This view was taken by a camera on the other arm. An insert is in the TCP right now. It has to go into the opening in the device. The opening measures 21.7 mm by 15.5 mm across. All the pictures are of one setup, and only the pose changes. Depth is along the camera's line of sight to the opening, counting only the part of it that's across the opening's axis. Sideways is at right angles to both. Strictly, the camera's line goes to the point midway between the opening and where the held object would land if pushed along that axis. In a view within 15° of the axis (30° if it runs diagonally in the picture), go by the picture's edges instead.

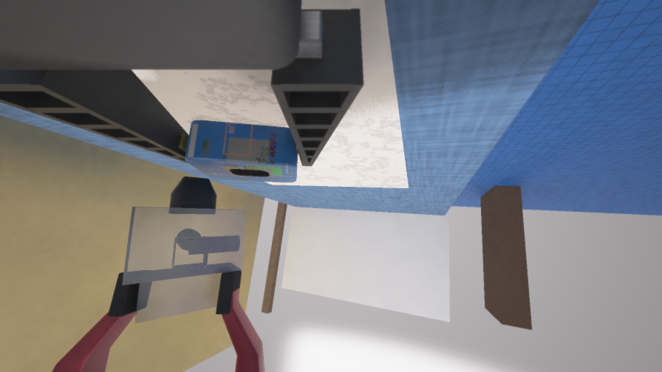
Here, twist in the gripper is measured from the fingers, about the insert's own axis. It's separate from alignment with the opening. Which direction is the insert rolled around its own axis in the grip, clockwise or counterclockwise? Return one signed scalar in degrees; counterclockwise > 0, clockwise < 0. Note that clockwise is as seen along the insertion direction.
-29
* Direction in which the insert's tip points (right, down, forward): [0.02, -0.99, 0.13]

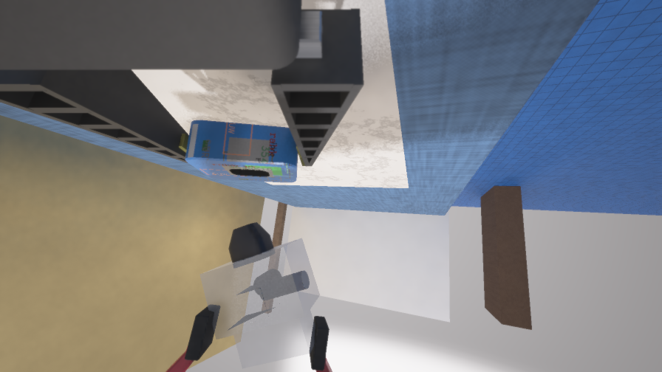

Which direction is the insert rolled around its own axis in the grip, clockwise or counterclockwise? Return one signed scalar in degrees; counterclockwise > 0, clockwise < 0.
23
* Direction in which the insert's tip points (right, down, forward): [-0.32, -0.94, 0.13]
